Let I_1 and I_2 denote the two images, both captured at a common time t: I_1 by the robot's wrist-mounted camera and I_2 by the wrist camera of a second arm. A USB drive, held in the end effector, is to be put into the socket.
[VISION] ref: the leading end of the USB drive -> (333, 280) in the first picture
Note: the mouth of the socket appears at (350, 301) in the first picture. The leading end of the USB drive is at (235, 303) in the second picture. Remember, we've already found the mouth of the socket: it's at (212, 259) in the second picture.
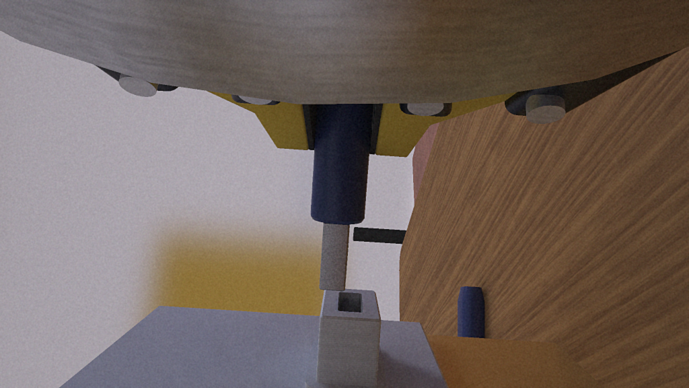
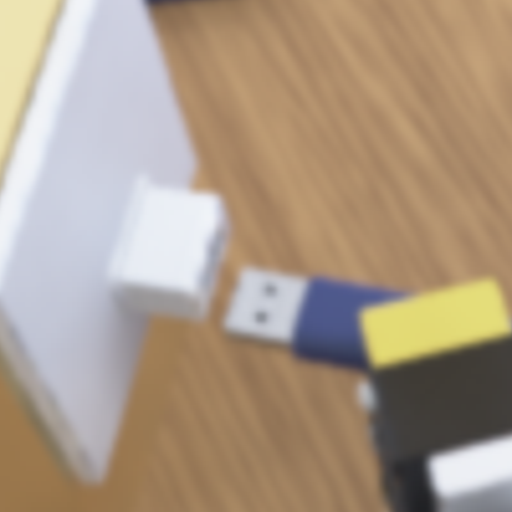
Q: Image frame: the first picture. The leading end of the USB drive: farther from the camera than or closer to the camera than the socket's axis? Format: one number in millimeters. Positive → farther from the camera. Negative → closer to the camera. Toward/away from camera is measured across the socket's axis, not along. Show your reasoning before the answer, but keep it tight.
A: The first picture: tip at (333, 280), socket at (350, 301)
The second picture: tip at (235, 303), socket at (212, 259)
Let g be the gap along the axis, d the offset away from the first picture's camera, and s the offset to the right in the first picture
s ≈ -3.5 mm
In the first picture it looks 3.7 mm out along the axis: 0.95 g + 0.31 d + 0.01 s = 3.7
In the second picture it looks 6.9 mm across the axis (down is positive): -0.89 d + 0.46 s = 6.9
Solving: g = 7.1 mm, d = -9.6 mm
Final answer: -9.6
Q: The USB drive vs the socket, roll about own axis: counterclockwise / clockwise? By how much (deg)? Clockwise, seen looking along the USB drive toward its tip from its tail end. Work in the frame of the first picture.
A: 1° clockwise
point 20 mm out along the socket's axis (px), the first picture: (356, 205)
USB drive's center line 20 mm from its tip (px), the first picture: (340, 172)
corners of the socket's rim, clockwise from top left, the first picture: (338, 292), (361, 293), (363, 312), (337, 311)
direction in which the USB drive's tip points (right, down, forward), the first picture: [-0.07, 0.99, 0.14]
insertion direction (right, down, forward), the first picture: [-0.06, 0.99, 0.09]
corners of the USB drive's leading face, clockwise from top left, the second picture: (243, 267), (247, 279), (226, 340), (222, 327)
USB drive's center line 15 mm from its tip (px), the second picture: (319, 320)
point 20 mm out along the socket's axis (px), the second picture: (324, 275)
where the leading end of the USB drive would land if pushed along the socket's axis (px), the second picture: (195, 297)
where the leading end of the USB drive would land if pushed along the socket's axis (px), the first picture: (331, 316)
